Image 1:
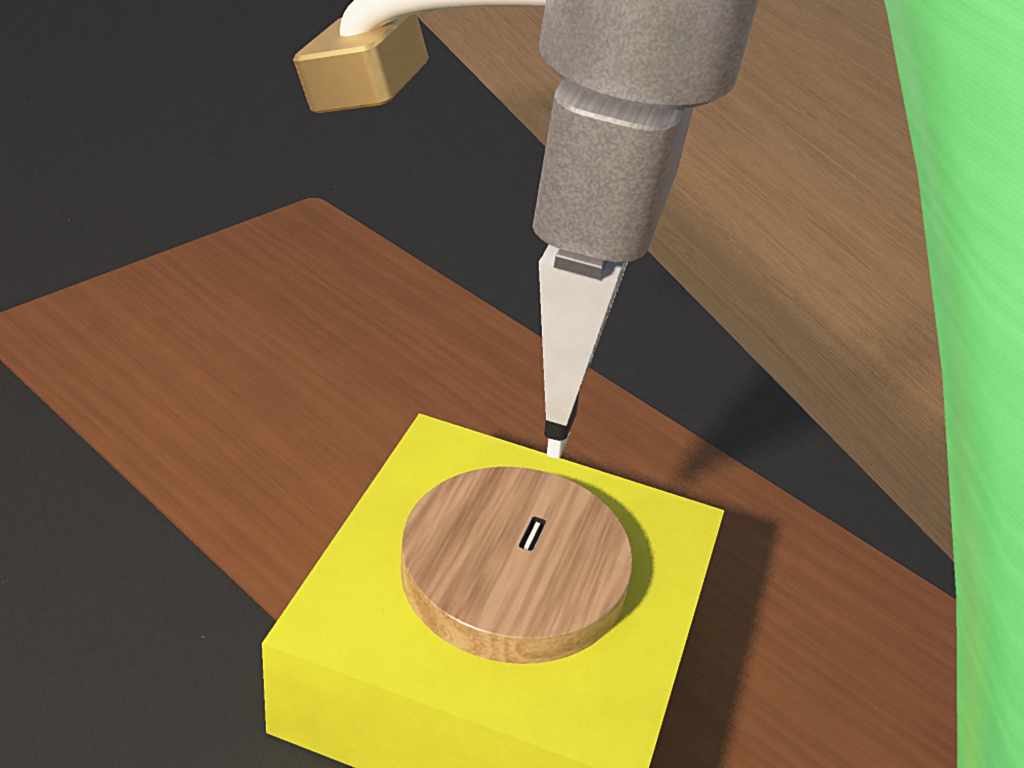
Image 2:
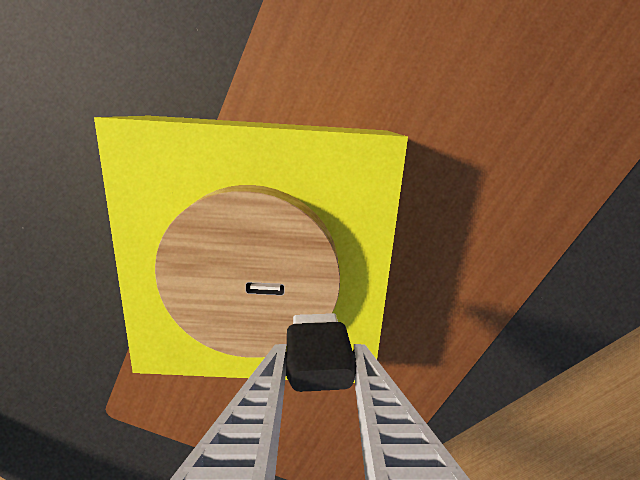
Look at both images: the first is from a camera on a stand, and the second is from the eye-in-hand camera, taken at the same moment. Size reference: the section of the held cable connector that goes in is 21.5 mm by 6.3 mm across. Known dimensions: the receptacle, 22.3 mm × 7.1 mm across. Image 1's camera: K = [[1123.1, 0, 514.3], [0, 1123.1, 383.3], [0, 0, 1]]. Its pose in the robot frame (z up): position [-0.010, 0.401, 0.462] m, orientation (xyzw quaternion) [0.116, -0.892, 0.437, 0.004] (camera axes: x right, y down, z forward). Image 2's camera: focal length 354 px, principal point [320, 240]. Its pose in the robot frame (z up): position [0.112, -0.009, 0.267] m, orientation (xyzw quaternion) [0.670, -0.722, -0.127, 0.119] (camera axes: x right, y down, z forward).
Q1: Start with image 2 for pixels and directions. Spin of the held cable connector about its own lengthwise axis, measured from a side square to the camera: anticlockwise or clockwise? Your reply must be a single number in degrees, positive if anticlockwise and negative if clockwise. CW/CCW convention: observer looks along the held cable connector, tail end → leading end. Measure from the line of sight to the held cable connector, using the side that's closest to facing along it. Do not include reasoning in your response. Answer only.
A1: -6
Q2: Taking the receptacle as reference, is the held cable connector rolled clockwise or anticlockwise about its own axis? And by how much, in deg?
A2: anticlockwise, 3°
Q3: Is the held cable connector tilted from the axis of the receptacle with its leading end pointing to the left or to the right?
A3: left
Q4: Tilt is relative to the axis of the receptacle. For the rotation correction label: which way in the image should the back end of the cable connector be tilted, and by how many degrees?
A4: Left, 4°
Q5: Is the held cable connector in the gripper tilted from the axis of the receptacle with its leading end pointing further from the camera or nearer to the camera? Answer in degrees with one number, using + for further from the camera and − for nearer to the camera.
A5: 4
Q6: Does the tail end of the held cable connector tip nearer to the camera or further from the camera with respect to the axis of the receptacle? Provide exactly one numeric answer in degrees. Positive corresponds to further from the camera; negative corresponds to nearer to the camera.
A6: -4
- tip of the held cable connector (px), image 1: [558, 444]
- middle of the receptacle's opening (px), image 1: [532, 533]
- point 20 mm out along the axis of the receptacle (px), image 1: [537, 503]
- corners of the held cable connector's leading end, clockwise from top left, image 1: [557, 431], [569, 433], [559, 459], [546, 456]
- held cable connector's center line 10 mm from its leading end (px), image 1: [560, 427]
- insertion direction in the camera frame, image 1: [-0.11, 0.78, 0.62]
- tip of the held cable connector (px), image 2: [315, 319]
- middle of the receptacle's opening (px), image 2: [265, 288]
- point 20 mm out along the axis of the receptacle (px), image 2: [259, 306]
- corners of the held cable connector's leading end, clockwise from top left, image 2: [293, 314], [336, 313], [336, 324], [293, 325]
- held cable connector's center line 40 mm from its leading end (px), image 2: [321, 370]
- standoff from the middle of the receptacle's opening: 31.5 mm
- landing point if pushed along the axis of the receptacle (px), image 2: [315, 289]
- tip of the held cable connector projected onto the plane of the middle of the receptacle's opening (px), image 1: [549, 492]
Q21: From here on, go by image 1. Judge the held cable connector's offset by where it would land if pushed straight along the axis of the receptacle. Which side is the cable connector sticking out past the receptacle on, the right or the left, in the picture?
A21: right
